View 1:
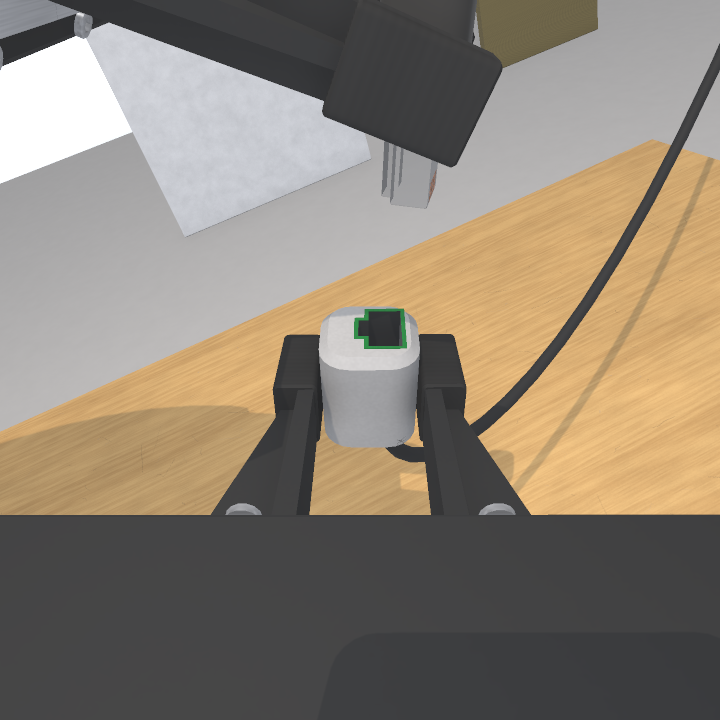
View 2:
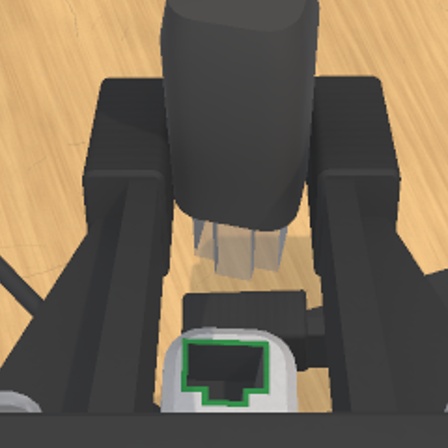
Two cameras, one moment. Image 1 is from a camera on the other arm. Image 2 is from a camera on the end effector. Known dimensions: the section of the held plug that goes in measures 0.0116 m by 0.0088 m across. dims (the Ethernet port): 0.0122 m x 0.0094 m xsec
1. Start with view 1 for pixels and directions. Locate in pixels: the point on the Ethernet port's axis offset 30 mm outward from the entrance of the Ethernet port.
[387, 200]
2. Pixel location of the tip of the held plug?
[413, 195]
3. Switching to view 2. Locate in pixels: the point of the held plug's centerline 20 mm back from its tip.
[241, 160]
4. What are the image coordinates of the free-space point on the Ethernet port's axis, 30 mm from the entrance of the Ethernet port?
[241, 278]
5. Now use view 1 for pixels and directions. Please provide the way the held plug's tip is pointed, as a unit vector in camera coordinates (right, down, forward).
[-0.03, 0.80, 0.59]
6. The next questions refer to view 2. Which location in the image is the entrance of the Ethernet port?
[225, 366]
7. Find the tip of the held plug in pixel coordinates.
[241, 244]
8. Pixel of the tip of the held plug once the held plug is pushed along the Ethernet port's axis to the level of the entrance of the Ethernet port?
[225, 338]
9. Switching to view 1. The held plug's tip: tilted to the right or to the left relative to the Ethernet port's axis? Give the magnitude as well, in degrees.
2 degrees left
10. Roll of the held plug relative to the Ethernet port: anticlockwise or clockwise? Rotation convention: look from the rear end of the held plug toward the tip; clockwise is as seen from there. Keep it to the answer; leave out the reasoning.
Clockwise
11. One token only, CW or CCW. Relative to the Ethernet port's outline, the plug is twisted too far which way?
CW
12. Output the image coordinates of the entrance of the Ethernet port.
[384, 328]
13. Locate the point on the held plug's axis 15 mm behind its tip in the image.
[420, 109]
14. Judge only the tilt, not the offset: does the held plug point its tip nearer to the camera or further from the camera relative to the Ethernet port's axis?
Nearer
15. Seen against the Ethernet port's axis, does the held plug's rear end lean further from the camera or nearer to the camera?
Further
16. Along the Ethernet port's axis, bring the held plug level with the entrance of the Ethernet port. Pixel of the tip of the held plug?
[407, 327]
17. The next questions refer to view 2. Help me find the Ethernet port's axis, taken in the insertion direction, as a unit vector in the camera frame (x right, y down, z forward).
[-0.07, 0.56, 0.83]
